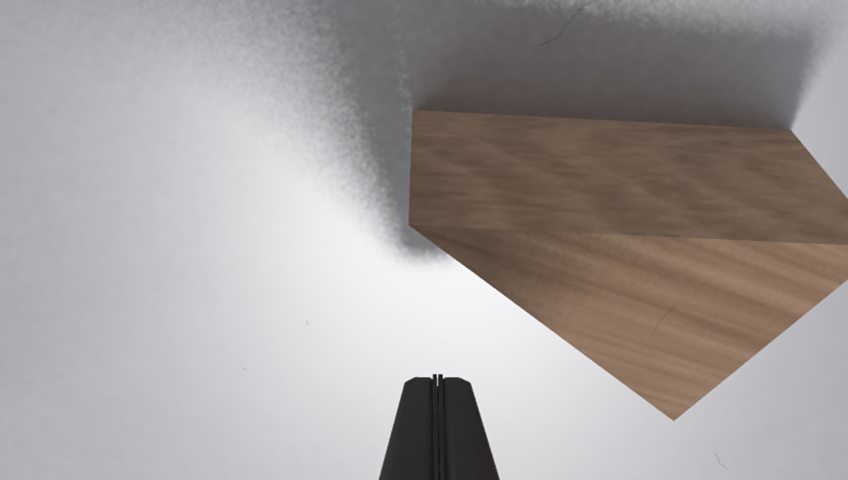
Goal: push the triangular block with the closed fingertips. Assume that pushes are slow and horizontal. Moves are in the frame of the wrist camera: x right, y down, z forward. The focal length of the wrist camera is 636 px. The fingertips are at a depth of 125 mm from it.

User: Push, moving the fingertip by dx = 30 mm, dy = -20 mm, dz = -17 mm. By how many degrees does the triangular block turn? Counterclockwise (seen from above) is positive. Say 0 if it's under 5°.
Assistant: 0

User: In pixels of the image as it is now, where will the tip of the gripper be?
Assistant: (619, 297)

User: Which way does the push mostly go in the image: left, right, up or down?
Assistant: right

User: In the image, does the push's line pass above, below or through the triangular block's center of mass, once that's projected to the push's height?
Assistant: Through it
